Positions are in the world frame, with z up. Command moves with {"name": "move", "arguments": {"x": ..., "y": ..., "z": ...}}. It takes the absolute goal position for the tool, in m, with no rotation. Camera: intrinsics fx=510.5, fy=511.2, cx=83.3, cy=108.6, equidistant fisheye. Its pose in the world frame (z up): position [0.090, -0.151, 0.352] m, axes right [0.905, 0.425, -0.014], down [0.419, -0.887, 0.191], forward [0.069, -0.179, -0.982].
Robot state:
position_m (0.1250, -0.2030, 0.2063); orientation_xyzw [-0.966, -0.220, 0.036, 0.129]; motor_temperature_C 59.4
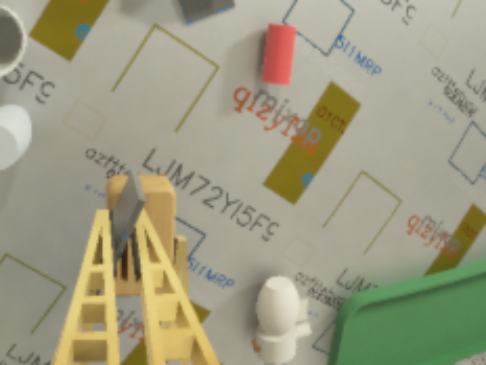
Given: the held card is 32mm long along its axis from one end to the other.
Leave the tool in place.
{"name": "move", "arguments": {"x": 0.1250, "y": -0.2030, "z": 0.2063}}

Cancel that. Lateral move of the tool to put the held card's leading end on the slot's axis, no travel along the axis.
{"name": "move", "arguments": {"x": 0.1348, "y": -0.2193, "z": 0.2071}}
